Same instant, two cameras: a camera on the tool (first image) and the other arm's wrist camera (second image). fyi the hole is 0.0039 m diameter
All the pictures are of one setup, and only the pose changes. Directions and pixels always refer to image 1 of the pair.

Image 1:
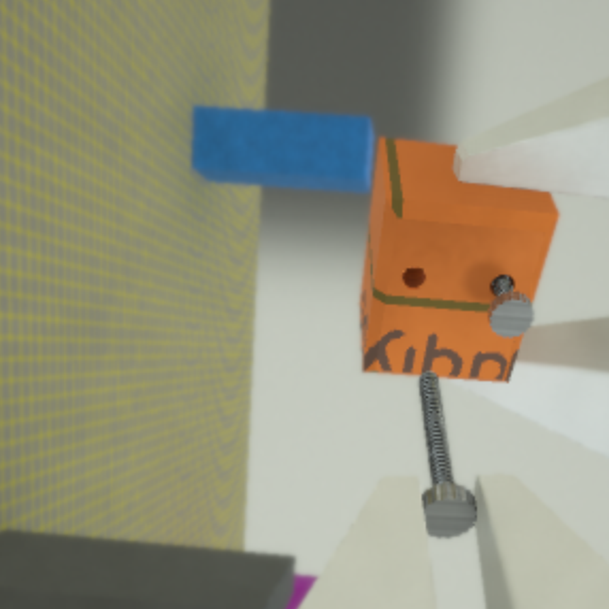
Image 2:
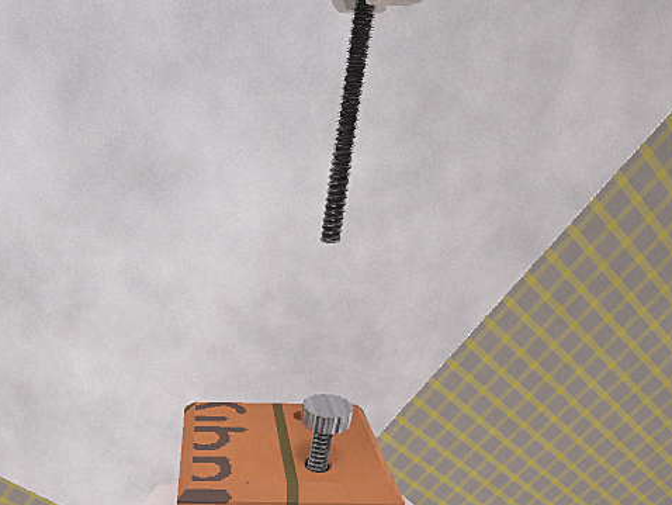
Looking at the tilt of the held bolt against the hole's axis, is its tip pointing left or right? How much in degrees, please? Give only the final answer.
0°
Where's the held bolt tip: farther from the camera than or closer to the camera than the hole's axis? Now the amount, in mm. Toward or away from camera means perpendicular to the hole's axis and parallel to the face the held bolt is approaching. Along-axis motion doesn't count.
0.0 mm
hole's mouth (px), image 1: (414, 278)

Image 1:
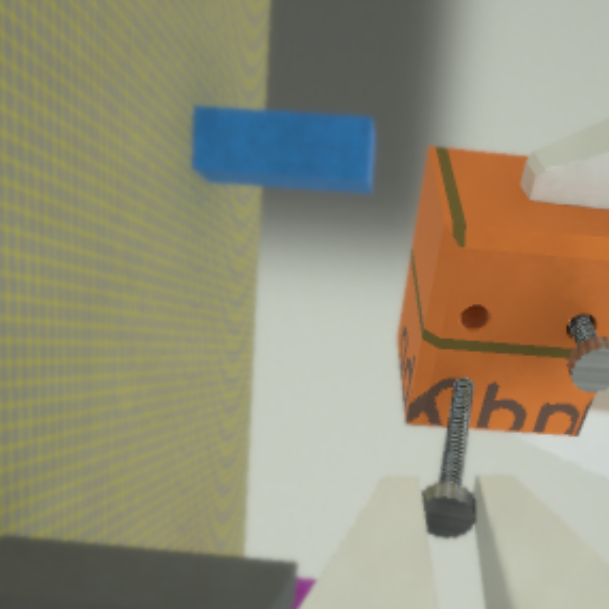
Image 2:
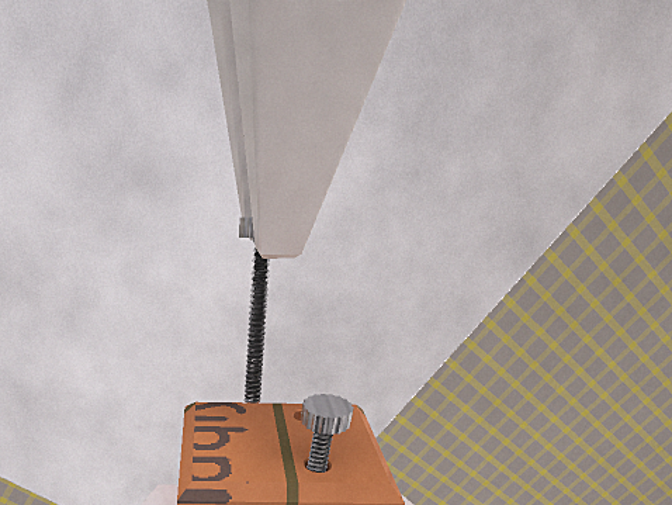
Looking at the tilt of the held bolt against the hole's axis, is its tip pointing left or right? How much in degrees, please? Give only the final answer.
right, 11°
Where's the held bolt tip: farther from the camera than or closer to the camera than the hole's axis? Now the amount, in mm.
farther, 8.8 mm
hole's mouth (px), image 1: (475, 318)

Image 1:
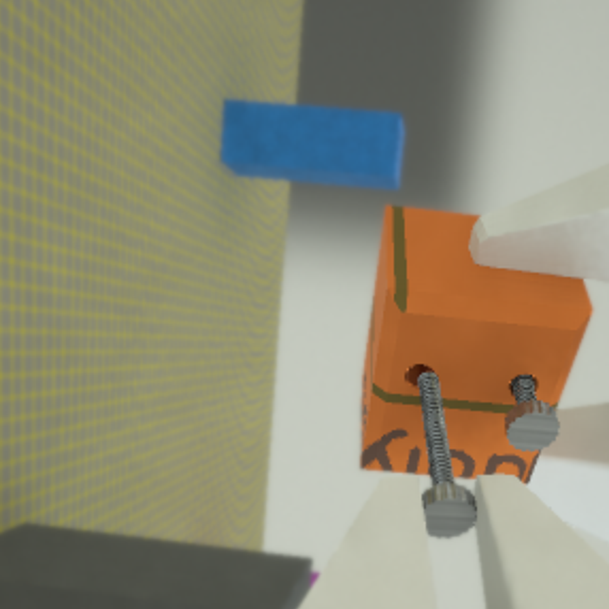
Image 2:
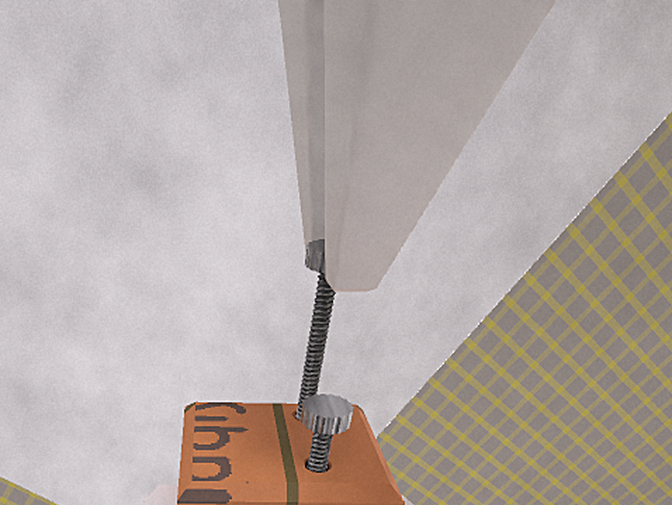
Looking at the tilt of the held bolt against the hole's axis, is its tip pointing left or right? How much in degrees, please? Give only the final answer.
left, 2°
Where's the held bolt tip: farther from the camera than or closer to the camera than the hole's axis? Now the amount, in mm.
farther, 0.5 mm
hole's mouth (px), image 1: (419, 376)

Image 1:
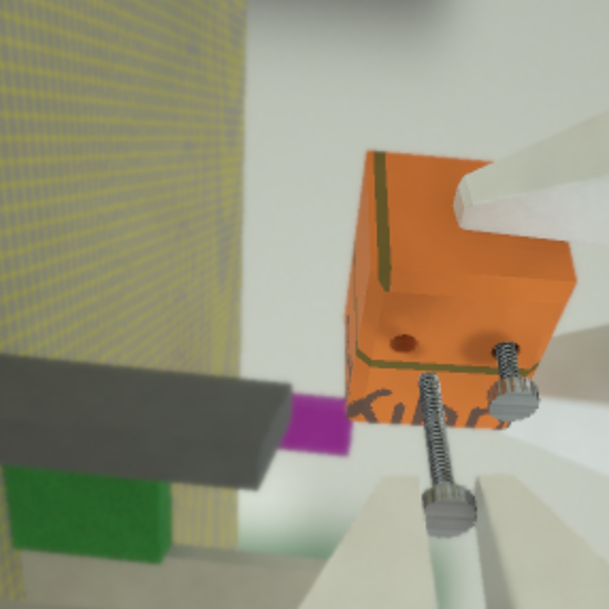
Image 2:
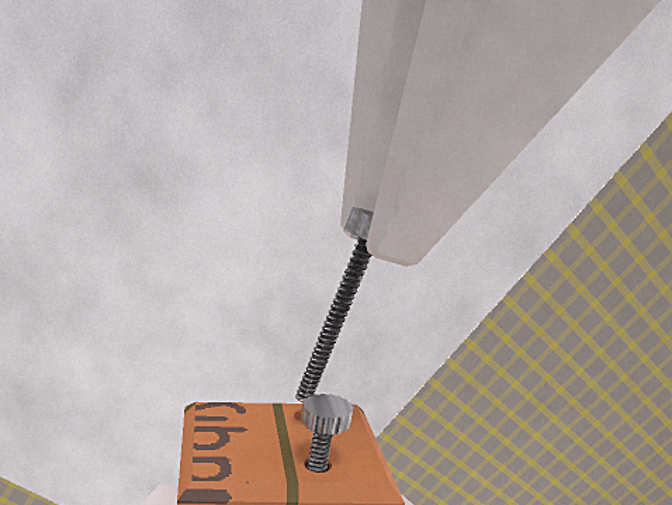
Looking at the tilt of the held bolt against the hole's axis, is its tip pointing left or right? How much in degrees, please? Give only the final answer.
left, 2°
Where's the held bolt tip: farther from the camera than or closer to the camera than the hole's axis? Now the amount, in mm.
farther, 2.1 mm
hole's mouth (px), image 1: (403, 345)

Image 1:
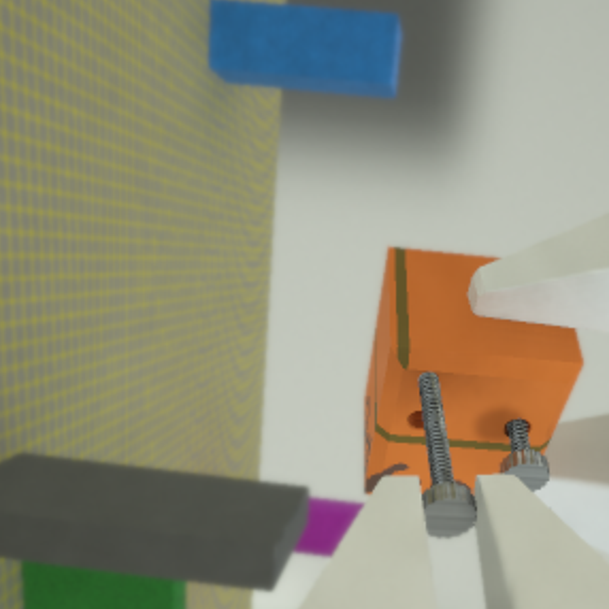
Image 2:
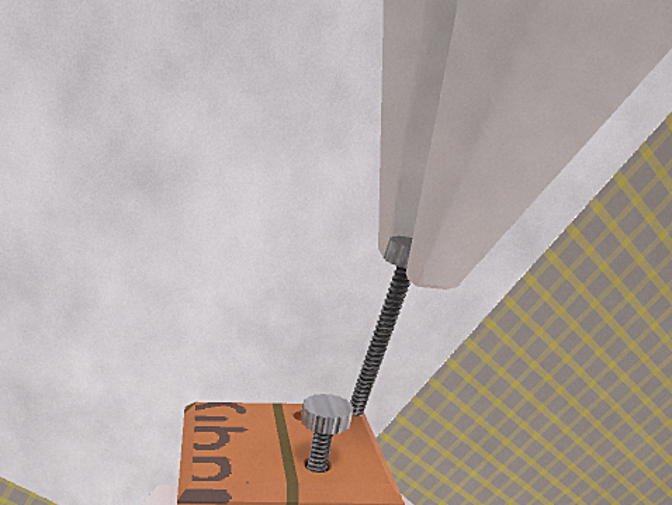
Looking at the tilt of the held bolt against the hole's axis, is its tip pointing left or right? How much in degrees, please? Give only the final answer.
left, 3°
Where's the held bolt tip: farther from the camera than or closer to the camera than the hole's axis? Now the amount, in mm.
closer, 8.9 mm
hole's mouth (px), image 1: (420, 420)

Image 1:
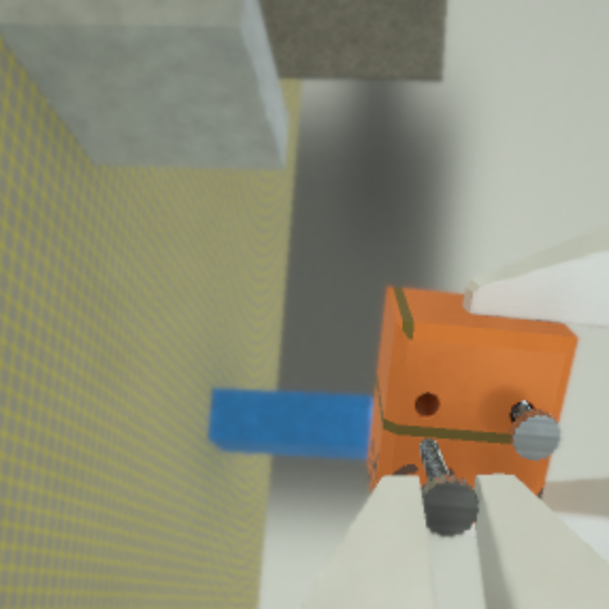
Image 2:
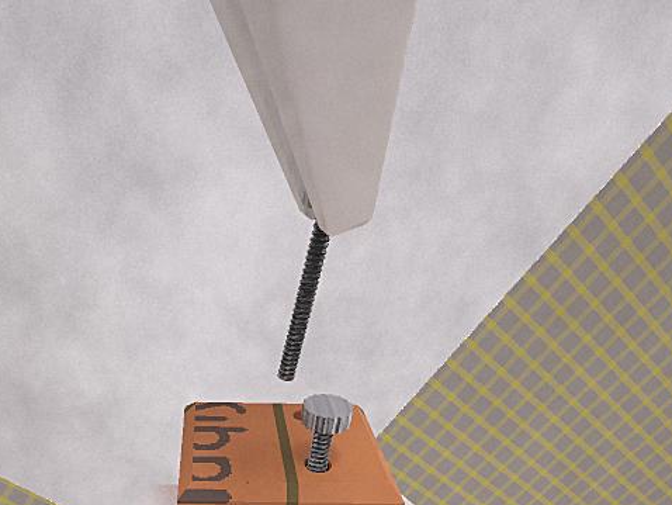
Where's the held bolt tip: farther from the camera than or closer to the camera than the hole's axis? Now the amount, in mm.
farther, 3.8 mm
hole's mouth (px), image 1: (427, 405)
